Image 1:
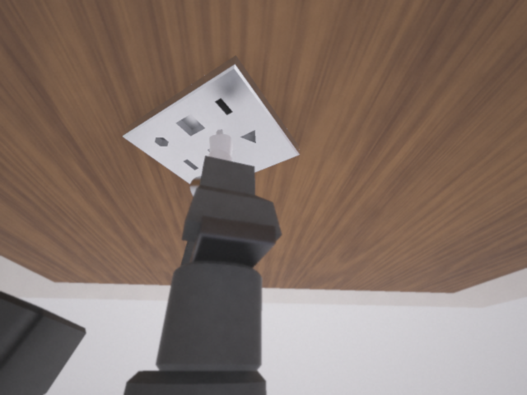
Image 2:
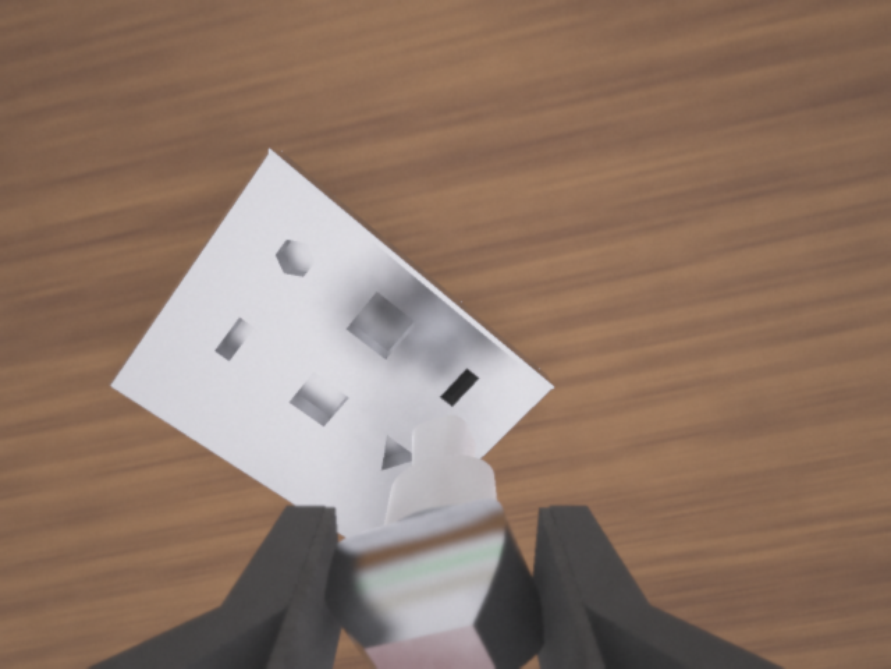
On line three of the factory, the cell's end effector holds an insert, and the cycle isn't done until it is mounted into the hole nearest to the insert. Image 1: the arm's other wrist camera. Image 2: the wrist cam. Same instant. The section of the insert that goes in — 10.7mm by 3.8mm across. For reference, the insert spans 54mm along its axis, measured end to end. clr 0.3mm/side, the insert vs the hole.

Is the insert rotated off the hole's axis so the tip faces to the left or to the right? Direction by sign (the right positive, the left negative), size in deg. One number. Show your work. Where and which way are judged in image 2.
Tip at (444, 424)
50 mm back along its center line: (434, 634)
If it were straight, that would be at (448, 613)
The difference has a component of 15.7 px to the left
At about 7.37 px/mm, that's 15.7 / 7.37 = 2.1 mm
Its rear end leans asin(2.1 / 50) = 2° that way, so its tip points to the right
Final answer: 2
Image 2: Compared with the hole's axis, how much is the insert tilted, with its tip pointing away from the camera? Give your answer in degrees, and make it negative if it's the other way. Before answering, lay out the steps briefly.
Tip at (444, 424)
50 mm back along its center line: (434, 634)
If it were straight, that would be at (448, 613)
The difference has a component of 22.1 px further from the camera
At about 5.52 px/mm, that's 22.1 / 5.52 = 4.0 mm
Its rear end leans asin(4.0 / 50) = 5° that way, so its tip points nearer to the camera
Final answer: -5
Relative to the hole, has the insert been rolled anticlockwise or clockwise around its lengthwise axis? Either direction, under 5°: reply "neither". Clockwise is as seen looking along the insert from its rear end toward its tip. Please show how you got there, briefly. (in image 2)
Across its tip, its midline runs from (430, 428) to (458, 420)
Matched to the hole, that would run from (435, 433) to (454, 414)
So it's rolled about 29° clockwise
Final answer: Clockwise
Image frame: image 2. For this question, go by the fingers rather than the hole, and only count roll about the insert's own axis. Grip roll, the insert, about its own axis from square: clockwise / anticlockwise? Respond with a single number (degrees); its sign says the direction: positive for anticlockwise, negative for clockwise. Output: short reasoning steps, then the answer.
Across its tip, its midline runs from (430, 428) to (458, 420)
Square in the fingers, that would run from (429, 424) to (459, 424)
So it's rolled about 22° anticlockwise
Final answer: 22
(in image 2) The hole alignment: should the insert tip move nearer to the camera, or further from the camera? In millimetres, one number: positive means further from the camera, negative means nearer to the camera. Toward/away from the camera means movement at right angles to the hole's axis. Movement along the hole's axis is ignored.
-0.6
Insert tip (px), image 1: (221, 134)
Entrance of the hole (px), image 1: (224, 106)
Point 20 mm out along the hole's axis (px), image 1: (221, 129)
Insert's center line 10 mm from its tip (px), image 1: (221, 147)
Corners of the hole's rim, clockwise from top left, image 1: (215, 101), (220, 98), (232, 111), (226, 114)
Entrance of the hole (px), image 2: (459, 387)
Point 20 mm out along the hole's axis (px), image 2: (463, 423)
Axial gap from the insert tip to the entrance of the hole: 19.0 mm
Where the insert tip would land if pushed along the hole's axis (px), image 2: (444, 390)
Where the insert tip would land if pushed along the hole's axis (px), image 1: (224, 112)
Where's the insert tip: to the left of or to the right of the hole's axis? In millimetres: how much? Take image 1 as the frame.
Right, 0.5 mm
